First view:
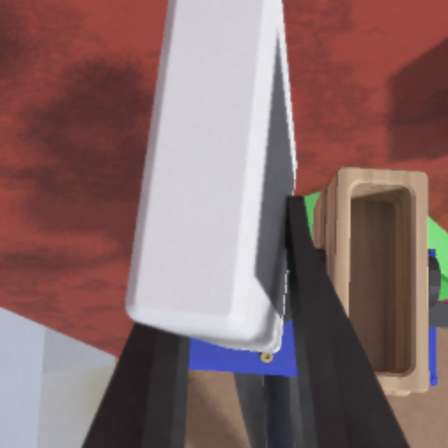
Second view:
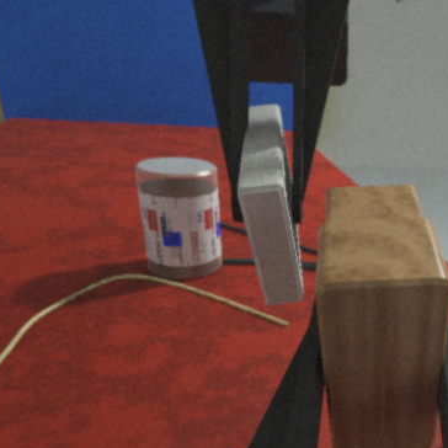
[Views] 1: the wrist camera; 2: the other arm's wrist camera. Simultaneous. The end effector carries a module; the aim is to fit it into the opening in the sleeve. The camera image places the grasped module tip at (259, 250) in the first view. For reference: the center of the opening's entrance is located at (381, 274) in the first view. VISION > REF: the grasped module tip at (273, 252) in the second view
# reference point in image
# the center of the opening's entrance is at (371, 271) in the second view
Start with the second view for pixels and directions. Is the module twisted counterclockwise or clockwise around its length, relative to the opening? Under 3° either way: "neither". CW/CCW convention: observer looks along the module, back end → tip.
neither
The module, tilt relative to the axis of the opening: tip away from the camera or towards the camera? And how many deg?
1° towards
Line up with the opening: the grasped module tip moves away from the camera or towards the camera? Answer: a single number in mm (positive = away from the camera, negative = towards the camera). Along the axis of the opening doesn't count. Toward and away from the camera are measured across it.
-5
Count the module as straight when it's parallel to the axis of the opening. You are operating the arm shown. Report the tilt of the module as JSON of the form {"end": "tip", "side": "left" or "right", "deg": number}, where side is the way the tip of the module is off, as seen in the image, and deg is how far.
{"end": "tip", "side": "right", "deg": 6}
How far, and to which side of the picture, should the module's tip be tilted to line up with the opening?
6° to the left
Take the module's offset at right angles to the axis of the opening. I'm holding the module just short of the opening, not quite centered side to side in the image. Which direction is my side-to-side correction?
Rightward.
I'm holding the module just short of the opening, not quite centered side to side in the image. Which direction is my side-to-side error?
Leftward.
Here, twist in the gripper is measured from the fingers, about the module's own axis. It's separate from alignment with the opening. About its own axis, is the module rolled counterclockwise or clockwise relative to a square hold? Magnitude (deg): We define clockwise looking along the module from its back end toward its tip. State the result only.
7° clockwise
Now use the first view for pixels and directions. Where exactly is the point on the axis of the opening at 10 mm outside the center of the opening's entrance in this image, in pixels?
(389, 268)
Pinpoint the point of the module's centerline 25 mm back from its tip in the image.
(249, 226)
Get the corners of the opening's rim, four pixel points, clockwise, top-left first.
(351, 181), (412, 184), (412, 374), (348, 370)
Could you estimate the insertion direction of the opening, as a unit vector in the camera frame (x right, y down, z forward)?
[0.02, 0.25, 0.97]
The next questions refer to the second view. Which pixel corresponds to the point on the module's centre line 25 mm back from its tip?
(273, 214)
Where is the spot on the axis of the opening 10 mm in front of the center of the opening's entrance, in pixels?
(369, 251)
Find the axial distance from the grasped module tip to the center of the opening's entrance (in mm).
14
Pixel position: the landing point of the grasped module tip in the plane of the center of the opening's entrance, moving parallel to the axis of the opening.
(268, 280)
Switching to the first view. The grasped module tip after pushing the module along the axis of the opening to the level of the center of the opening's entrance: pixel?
(258, 260)
